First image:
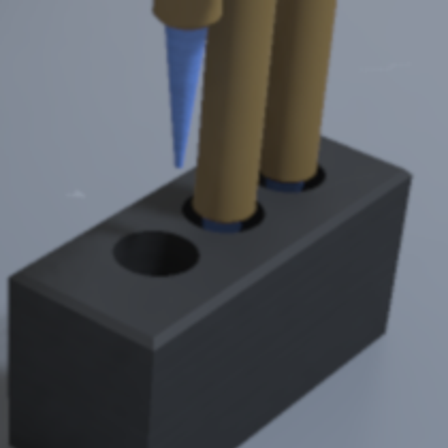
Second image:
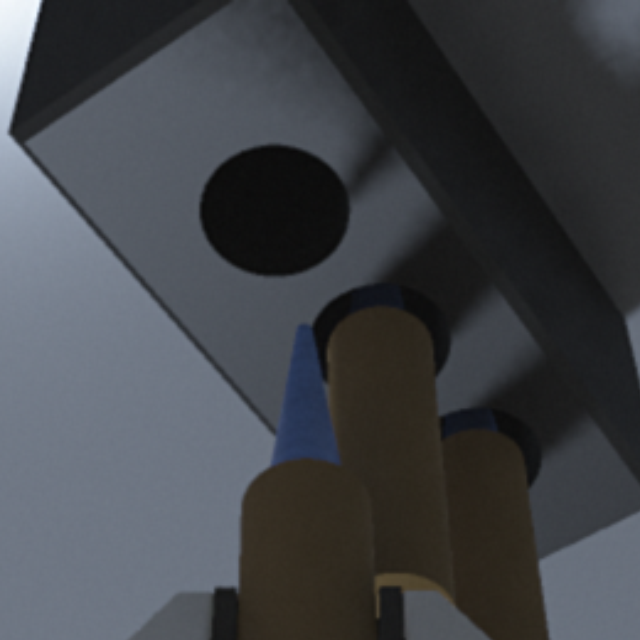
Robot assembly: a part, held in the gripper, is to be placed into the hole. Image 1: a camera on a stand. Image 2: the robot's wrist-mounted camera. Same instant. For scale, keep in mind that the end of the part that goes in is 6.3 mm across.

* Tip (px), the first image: (178, 166)
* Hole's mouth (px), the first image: (156, 253)
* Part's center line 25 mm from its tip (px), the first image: (187, 5)
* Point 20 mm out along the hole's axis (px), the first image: (163, 134)
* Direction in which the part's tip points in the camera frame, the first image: [-0.03, 0.76, 0.65]
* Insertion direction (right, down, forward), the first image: [-0.04, 0.76, 0.65]
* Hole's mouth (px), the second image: (274, 212)
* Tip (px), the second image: (304, 329)
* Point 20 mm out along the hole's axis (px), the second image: (271, 342)
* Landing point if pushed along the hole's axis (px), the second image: (304, 247)
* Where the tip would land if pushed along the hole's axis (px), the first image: (173, 241)

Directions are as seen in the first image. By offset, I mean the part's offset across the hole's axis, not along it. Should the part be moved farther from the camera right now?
No

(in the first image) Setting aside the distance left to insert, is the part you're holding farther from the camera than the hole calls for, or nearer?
Farther
